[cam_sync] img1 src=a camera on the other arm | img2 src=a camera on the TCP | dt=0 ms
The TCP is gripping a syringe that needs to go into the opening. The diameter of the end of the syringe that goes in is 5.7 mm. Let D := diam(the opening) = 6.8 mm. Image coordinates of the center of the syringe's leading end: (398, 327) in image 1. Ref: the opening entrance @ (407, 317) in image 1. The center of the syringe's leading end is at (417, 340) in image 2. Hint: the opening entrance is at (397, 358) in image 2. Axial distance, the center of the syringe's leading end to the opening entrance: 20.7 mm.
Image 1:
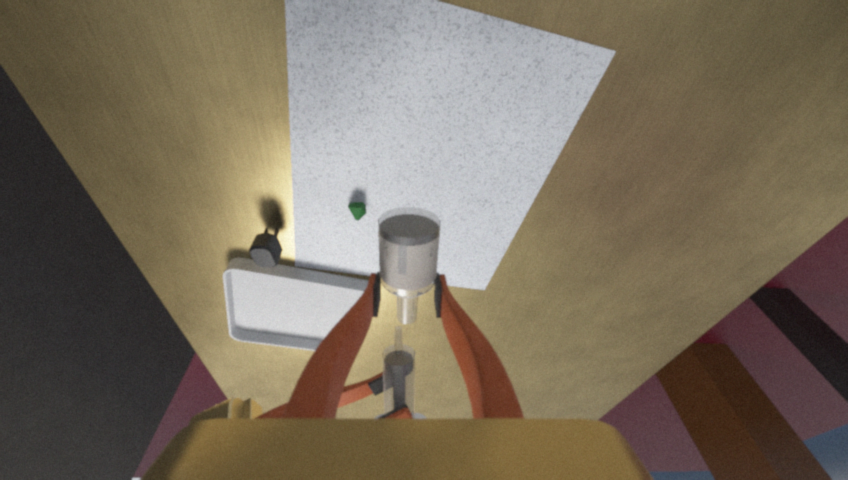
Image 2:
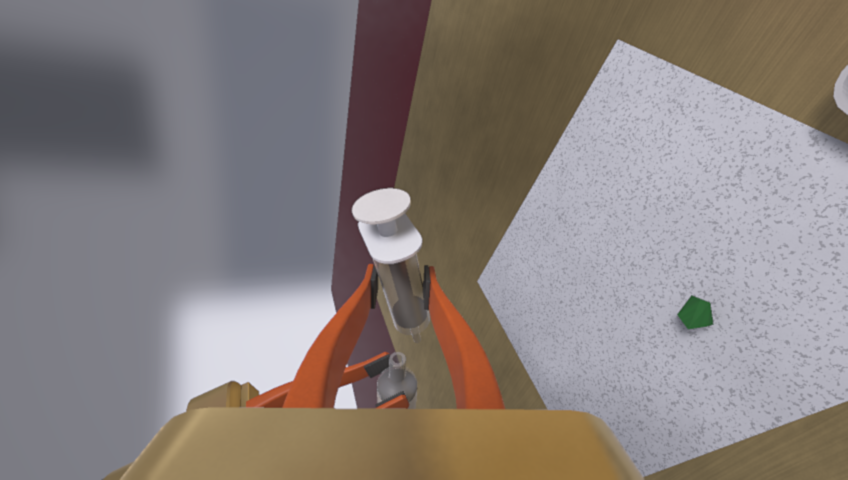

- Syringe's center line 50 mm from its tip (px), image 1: (399, 389)
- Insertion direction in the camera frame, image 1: [0.04, -0.83, -0.56]
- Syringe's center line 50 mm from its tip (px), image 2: (402, 285)
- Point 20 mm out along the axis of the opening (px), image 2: (398, 339)
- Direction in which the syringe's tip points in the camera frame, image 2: [0.15, 0.76, 0.63]
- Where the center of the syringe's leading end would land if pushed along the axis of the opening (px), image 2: (416, 360)
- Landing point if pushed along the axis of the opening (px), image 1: (398, 303)

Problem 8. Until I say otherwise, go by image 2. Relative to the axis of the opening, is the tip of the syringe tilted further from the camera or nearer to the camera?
Further

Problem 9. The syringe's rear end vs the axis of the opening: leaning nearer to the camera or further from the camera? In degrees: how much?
Nearer, 3°

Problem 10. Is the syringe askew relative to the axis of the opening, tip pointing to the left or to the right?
Right

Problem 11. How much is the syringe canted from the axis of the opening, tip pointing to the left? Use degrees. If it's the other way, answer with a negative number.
-12

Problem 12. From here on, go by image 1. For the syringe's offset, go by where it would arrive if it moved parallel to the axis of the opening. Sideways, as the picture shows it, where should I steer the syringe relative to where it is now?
Further right
